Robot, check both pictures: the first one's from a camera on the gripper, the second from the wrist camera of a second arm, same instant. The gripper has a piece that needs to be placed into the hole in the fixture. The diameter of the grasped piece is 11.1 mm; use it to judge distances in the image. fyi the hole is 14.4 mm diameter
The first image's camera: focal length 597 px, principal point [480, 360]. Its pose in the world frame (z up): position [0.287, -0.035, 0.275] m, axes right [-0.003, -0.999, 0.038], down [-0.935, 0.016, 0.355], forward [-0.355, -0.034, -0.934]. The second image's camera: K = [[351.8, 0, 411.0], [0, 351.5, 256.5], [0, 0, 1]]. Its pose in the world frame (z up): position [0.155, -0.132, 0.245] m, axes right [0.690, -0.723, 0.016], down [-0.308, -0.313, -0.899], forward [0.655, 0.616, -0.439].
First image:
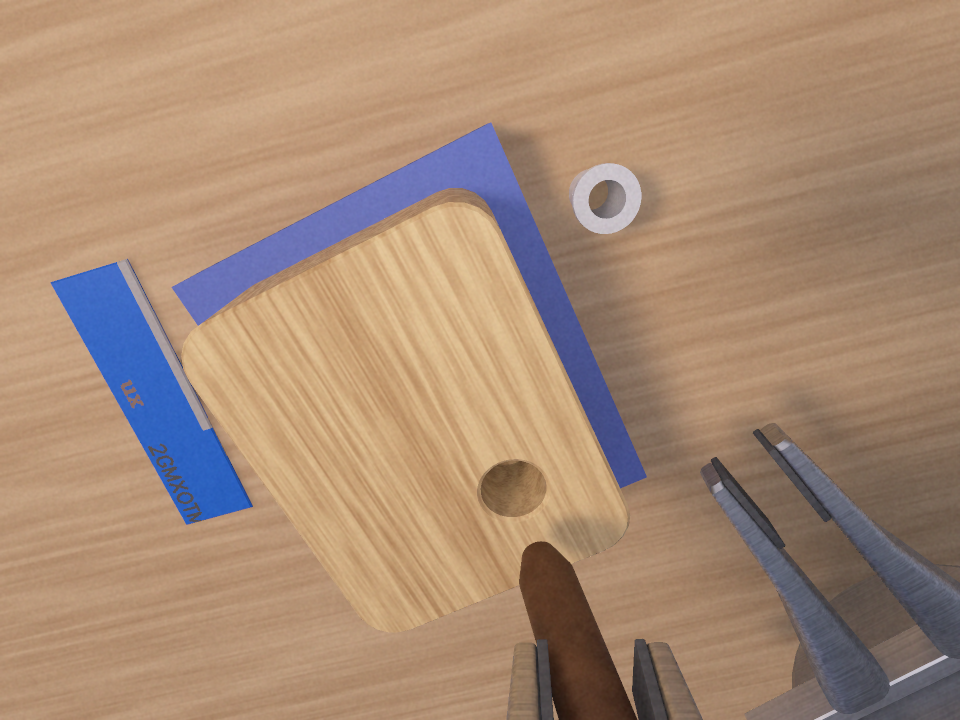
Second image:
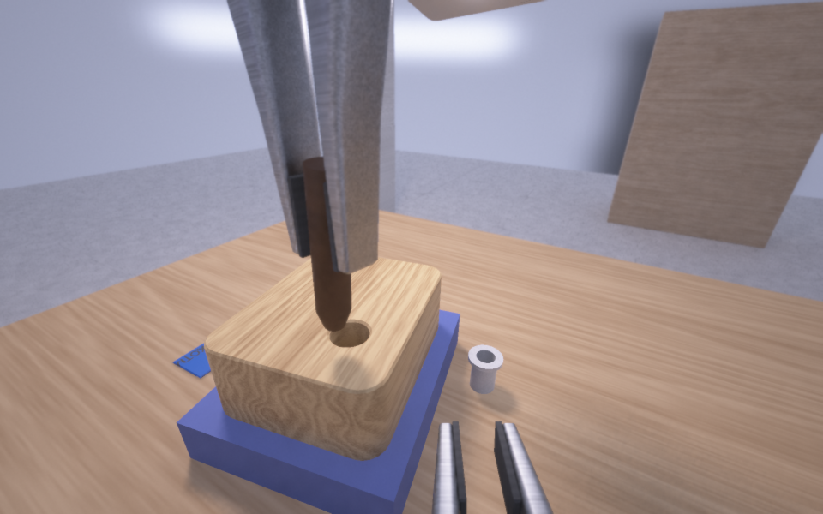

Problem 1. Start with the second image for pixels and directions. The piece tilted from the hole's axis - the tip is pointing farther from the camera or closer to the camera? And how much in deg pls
Farther, 7 degrees
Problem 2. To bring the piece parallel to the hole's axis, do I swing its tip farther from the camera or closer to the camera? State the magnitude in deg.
Closer, 7 degrees
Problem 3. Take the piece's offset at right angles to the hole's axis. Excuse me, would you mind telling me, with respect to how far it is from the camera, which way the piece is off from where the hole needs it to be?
Too near the camera
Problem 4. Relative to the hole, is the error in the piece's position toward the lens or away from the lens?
Toward the lens
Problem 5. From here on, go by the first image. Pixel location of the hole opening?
[513, 491]
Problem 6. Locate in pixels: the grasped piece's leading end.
[538, 555]
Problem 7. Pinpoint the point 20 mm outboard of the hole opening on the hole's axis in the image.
[523, 552]
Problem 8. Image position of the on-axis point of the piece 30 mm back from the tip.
[584, 682]
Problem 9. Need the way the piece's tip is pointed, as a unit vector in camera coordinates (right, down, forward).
[-0.15, -0.38, 0.91]
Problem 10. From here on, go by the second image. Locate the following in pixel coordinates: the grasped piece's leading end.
[334, 323]
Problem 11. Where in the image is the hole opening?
[349, 332]
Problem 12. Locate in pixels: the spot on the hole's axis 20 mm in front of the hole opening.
[346, 284]
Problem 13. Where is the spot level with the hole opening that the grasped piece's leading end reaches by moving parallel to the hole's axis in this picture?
[337, 349]
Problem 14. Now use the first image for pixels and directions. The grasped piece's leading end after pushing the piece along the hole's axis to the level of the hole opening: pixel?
[532, 523]
